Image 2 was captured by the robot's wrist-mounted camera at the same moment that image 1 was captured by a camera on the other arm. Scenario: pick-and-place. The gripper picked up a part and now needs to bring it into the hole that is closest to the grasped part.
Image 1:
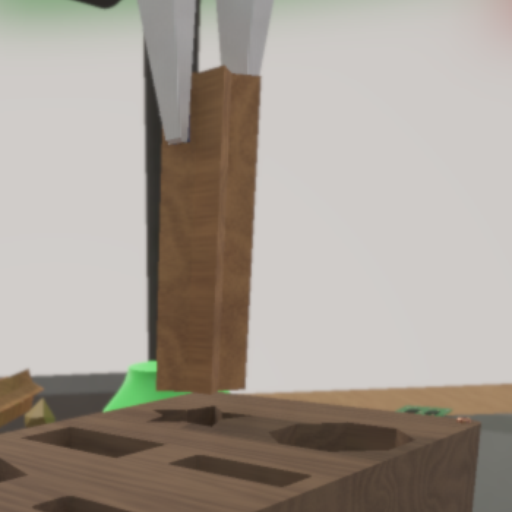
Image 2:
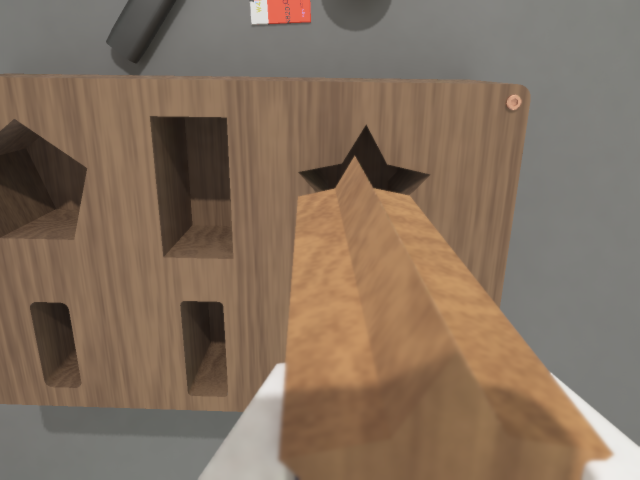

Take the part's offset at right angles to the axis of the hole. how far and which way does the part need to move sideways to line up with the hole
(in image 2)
3.6 mm right
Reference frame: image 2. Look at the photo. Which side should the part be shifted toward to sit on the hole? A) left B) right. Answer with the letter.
B
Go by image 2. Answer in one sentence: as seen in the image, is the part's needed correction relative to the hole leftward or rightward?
Its needed correction is rightward.
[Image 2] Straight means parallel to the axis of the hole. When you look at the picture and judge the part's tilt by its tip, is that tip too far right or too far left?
The tip is too far left.
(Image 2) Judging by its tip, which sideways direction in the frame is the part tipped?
Left
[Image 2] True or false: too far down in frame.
True
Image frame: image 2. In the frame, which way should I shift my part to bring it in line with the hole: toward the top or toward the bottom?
top
